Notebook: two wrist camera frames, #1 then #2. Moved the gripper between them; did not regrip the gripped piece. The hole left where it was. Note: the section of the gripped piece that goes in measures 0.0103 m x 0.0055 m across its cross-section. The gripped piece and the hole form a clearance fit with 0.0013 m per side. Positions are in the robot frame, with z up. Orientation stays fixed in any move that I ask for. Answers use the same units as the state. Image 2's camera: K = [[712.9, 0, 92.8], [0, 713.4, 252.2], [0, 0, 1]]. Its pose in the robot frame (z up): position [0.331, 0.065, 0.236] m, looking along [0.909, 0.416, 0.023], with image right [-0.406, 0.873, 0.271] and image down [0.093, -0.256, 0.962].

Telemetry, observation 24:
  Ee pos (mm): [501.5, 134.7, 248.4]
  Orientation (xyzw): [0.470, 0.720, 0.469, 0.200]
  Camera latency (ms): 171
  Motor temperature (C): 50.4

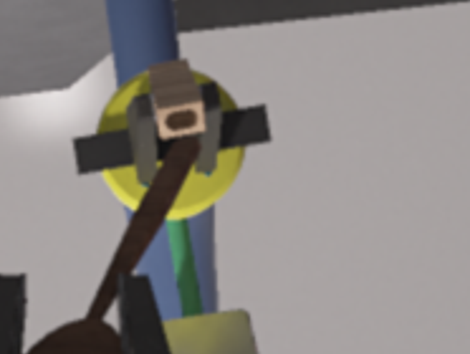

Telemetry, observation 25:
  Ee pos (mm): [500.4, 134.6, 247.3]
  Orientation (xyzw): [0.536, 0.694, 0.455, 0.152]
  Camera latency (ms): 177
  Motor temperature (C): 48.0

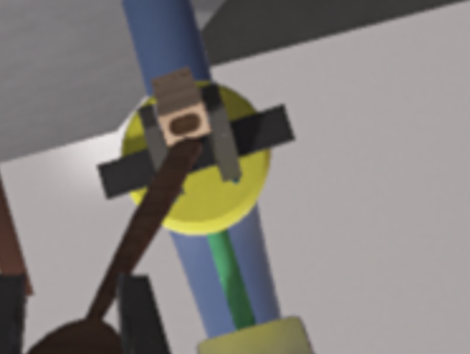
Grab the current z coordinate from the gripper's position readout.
247.3 mm
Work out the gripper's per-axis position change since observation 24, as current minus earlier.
[-1.1, -0.1, -1.1]
